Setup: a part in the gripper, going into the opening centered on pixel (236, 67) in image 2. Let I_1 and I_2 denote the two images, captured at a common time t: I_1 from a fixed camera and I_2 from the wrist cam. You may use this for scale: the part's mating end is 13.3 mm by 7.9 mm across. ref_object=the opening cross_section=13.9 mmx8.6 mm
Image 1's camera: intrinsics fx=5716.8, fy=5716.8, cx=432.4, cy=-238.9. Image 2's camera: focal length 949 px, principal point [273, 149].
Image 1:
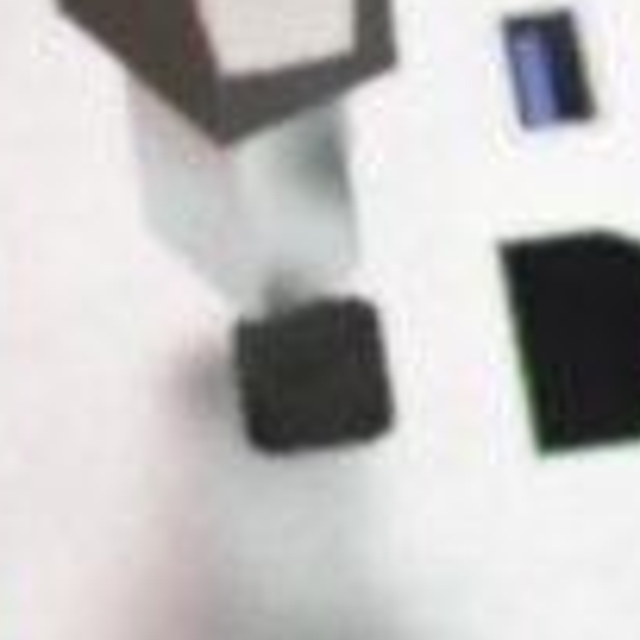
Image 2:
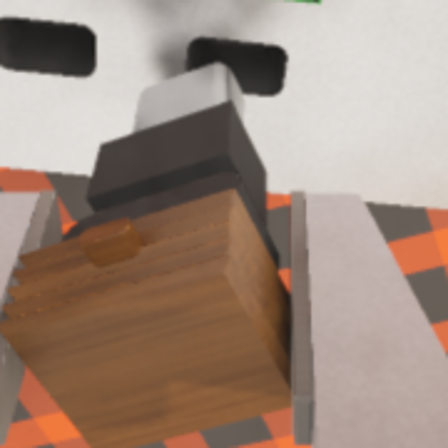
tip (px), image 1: [252, 247]
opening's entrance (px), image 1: [313, 373]
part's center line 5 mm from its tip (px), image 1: [243, 173]
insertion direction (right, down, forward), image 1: [0.09, 0.85, 0.52]
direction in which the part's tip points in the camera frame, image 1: [0.09, 0.85, 0.52]
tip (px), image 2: [192, 97]
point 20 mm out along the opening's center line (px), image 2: [230, 151]
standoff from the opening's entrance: 5 mm
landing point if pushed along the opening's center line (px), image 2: [194, 78]
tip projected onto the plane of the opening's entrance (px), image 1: [262, 319]
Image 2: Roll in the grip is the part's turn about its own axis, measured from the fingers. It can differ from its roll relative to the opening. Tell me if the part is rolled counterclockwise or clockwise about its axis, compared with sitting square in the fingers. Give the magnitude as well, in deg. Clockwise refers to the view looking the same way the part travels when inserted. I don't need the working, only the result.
counterclockwise, 21°
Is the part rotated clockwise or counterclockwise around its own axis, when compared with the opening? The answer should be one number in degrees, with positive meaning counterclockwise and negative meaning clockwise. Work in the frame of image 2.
28
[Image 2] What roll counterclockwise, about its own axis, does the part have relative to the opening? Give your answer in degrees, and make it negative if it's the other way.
28
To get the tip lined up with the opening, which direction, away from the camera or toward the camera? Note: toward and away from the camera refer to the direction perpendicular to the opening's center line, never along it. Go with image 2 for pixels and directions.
toward
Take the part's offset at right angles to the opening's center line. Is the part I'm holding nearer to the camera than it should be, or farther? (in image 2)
It's farther than it should be.
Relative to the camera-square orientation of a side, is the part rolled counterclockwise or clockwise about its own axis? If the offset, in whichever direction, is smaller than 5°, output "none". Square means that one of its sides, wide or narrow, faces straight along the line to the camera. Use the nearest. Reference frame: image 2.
counterclockwise
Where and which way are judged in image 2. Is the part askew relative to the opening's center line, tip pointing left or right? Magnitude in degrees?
0°
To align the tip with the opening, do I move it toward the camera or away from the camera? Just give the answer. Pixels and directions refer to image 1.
toward
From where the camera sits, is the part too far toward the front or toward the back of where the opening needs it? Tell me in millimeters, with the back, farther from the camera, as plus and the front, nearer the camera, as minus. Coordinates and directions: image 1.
+6 mm
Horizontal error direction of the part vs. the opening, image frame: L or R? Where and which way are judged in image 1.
L
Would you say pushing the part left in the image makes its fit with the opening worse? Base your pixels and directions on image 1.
Yes
